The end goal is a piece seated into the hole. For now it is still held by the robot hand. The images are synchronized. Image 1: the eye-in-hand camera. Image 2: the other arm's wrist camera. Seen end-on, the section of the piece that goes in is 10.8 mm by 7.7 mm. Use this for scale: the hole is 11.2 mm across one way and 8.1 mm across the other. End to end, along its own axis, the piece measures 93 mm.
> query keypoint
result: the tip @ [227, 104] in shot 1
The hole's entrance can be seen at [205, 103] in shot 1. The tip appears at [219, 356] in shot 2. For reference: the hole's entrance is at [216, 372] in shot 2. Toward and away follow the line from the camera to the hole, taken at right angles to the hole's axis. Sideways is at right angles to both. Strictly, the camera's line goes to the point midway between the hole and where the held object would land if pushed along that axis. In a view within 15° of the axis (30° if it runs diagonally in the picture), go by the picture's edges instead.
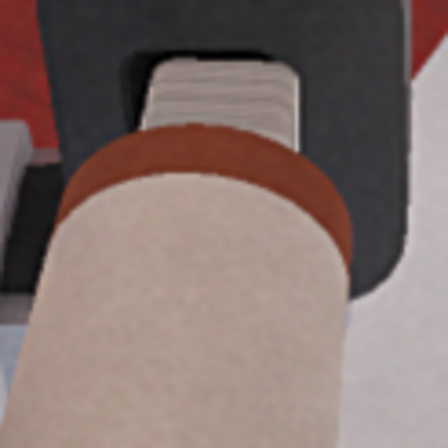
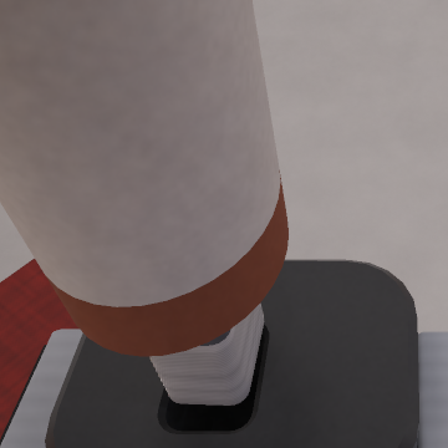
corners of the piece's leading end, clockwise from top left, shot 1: [155, 59], [295, 63], [297, 148], [162, 145]
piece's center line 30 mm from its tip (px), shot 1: [186, 348]
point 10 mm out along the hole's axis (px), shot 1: [191, 176]
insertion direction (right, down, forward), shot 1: [0.01, -0.69, 0.73]
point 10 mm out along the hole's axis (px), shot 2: [194, 314]
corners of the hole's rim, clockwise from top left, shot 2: [187, 323], [266, 323], [248, 428], [159, 428]
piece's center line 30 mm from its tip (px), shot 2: [136, 120]
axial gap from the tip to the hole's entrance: 0.2 mm
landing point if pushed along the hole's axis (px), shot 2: [219, 356]
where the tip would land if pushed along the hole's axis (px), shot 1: [228, 103]

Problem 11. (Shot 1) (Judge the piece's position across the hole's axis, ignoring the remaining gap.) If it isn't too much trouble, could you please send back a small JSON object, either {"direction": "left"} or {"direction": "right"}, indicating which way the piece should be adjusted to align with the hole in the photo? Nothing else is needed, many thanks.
{"direction": "left"}

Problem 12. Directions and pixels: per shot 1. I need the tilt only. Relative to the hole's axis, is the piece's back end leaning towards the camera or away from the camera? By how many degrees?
0°

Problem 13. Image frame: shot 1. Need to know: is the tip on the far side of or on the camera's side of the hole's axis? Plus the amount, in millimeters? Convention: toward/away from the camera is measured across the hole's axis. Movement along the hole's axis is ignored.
camera's side, 0.4 mm

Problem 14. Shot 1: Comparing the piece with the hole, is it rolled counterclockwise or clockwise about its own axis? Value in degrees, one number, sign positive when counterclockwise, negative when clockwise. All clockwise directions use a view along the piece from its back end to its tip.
-2

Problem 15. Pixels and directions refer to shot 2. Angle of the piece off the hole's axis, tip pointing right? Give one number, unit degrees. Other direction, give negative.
0
